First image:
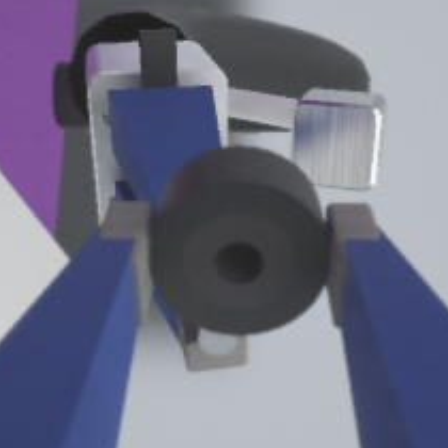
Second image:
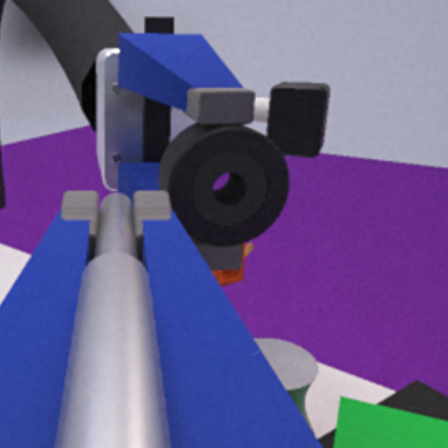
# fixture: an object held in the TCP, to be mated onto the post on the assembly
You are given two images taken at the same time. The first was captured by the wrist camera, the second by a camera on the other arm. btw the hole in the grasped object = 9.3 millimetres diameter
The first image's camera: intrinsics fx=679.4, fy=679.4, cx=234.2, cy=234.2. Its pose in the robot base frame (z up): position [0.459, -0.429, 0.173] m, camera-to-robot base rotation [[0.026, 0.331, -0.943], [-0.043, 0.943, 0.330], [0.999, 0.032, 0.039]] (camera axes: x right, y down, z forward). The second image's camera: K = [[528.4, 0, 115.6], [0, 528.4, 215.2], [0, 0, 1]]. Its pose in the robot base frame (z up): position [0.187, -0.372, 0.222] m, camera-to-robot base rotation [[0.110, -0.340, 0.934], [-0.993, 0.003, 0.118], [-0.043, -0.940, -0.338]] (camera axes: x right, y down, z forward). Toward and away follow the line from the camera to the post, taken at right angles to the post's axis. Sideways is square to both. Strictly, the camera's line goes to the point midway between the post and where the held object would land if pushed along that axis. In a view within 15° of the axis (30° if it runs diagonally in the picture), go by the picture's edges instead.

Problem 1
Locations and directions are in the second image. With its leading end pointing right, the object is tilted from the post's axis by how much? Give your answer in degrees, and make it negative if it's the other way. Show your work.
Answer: Leading end at (230, 189)
10 mm back along its center line: (220, 180)
If it were straight, that would be at (223, 180)
The difference has a component of 2.9 px left
At about 3.52 px/mm, that's 2.9 / 3.52 = 0.8 mm
Its back end leans asin(0.8 / 10) = 5° that way, so its leading end points right
Answer: 5
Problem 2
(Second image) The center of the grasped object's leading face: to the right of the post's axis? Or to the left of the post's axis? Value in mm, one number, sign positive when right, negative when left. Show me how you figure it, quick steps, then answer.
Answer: Leading end at (230, 189), post at (116, 208)
Gap along the axis ≈ 1.8 mm
Pushed straight on, it lands at (231, 191)
Its miss has a component of 114.1 px right
Scale that way ≈ 3.74 px/mm
Offset = 114.1 / 3.74 = 30.5 mm
Answer: 30.5
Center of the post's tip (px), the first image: (217, 339)
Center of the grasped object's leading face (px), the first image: (239, 220)
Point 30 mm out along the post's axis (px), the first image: (213, 430)
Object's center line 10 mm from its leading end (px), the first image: (239, 245)
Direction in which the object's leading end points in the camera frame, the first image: [0.01, -0.50, 0.86]
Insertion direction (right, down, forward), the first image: [0.00, -0.43, 0.90]
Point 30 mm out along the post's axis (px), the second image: (116, 180)
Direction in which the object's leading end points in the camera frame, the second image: [0.08, 0.31, -0.95]
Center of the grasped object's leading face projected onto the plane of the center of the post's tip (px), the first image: (239, 216)
